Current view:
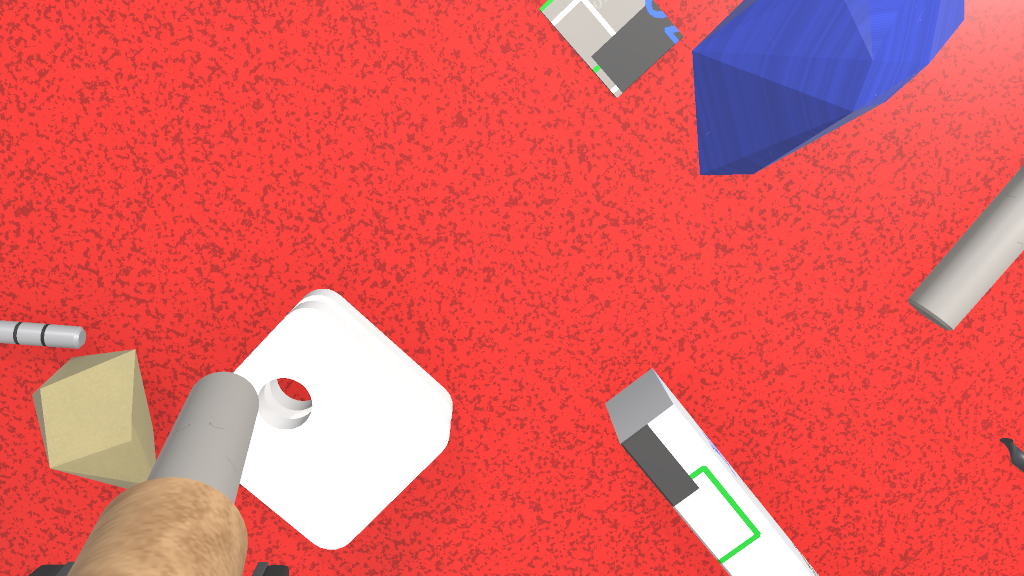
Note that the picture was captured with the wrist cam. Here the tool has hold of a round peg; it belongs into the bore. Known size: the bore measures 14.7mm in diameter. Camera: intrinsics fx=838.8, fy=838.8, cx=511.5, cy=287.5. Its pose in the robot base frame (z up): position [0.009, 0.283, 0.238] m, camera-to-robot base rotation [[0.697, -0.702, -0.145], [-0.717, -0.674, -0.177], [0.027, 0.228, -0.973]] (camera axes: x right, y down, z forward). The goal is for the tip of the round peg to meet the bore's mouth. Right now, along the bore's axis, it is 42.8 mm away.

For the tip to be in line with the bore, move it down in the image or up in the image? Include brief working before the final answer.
Tip at [224, 402], bore at [284, 404]
Gap along the axis ≈ 42.8 mm
Pushed straight in, it lands at [274, 343]
Its miss has a component of 60.4 px up in the image
Scale that way ≈ 3.6 px/mm
Offset = 60.4 / 3.6 = 16.8 mm
So: Down

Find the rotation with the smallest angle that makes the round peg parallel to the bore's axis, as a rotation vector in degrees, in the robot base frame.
[-7, -6, 0]

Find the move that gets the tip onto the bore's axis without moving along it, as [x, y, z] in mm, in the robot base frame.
[-10.9, -12.9, 0.0]

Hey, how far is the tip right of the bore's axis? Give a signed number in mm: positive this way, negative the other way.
-1.7

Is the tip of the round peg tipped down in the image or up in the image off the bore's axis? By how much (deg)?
Up, 1°
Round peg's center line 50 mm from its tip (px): [180, 519]
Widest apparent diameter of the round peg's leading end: 63 px
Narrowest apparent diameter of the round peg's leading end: 56 px
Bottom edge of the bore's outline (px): [286, 429]
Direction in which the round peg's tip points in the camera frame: [-0.19, -0.23, 0.95]
